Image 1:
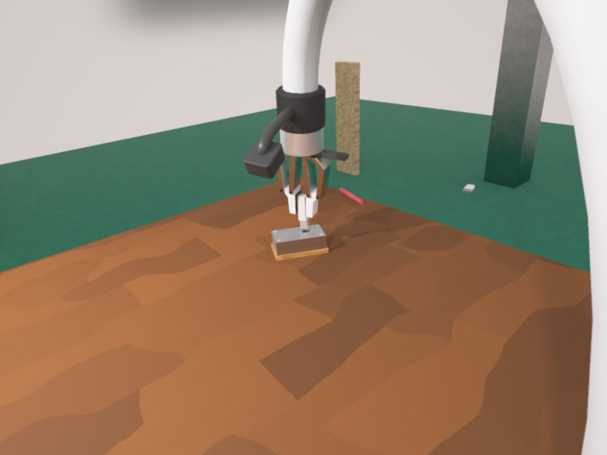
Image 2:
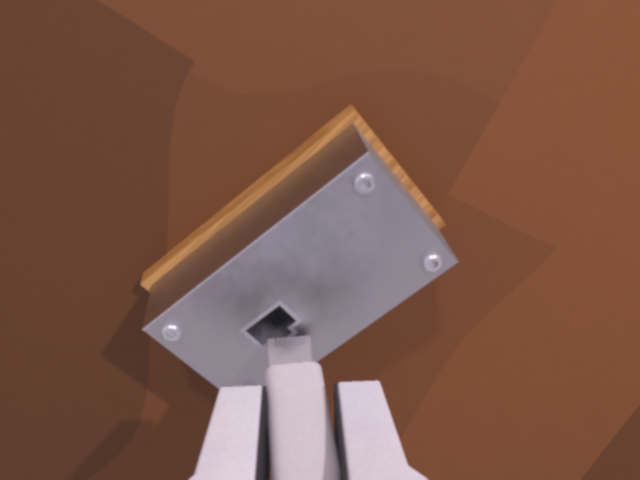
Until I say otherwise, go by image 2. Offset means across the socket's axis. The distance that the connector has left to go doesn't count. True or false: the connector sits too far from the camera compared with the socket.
True

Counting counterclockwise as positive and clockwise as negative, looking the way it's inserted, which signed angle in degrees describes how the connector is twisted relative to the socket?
-38°

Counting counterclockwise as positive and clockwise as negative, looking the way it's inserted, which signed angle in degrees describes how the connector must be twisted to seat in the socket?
38°

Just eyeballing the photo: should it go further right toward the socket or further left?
It should go further left.

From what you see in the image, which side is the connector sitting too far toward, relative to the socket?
The right
